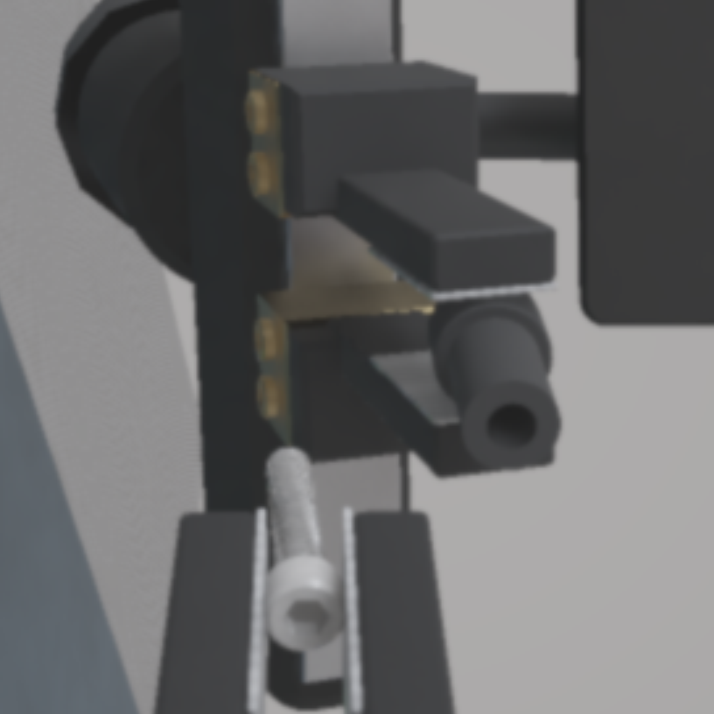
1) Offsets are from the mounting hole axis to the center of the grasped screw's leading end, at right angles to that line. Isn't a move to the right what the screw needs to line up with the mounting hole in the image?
Yes
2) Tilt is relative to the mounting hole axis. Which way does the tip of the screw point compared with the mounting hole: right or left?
Left
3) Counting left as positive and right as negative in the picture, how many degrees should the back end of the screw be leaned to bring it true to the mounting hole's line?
4°
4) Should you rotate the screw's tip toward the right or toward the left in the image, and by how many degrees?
Toward the right, 4°
